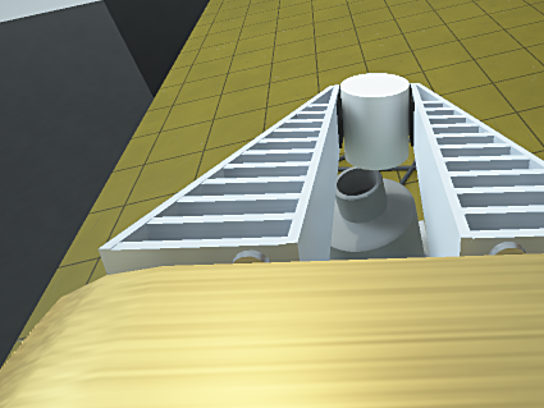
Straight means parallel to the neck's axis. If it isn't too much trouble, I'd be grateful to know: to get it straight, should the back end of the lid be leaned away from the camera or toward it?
Toward

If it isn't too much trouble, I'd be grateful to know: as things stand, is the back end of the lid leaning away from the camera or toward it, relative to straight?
Away

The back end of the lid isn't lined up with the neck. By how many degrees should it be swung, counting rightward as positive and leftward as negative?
-10°

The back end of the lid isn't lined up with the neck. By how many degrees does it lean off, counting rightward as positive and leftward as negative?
+10°

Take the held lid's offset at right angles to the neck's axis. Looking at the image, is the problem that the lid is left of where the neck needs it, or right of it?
It's right of it.

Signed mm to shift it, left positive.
9 mm

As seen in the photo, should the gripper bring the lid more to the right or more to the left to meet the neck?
It should bring it more to the left.
